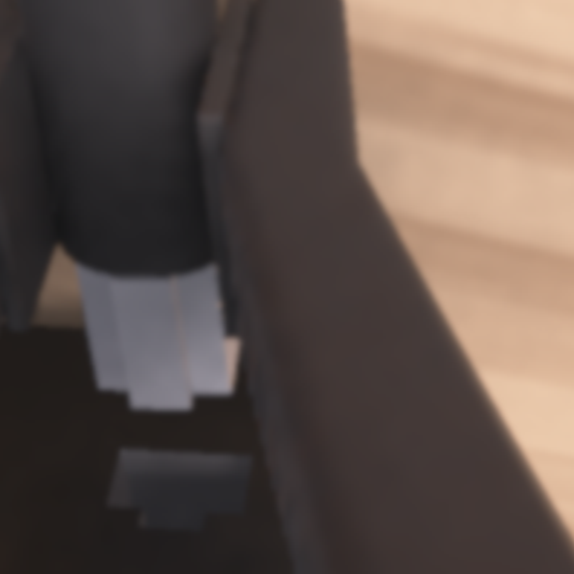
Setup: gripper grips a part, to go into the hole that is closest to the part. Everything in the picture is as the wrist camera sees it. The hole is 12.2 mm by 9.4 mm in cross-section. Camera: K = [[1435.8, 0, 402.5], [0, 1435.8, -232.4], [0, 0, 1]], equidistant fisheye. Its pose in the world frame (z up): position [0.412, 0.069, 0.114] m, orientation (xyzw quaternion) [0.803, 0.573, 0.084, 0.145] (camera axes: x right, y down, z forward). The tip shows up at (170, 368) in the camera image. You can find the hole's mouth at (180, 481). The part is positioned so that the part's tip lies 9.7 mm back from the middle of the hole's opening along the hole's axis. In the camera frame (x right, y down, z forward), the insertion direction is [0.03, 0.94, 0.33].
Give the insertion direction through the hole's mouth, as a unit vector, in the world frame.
[0.95, -0.31, 0.00]
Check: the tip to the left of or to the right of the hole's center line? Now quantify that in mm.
Right, 0.8 mm
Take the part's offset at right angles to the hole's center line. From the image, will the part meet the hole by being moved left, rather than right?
Yes
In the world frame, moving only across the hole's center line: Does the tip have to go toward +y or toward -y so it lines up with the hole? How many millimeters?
+y, 0.5 mm
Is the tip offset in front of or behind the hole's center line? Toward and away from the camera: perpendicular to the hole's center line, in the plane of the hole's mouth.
Behind
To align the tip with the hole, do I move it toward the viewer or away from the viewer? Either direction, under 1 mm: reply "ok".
Toward
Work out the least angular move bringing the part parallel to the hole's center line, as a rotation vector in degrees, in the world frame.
[0, 0, 0]
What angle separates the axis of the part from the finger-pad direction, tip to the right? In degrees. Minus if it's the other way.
0.0
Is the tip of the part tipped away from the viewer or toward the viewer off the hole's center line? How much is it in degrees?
0.0°
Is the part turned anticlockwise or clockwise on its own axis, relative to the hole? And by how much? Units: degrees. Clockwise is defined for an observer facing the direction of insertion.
Anticlockwise, 1.2°
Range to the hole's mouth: 13.4 cm
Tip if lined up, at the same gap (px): (167, 407)
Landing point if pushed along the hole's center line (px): (182, 442)
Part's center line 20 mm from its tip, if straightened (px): (143, 189)
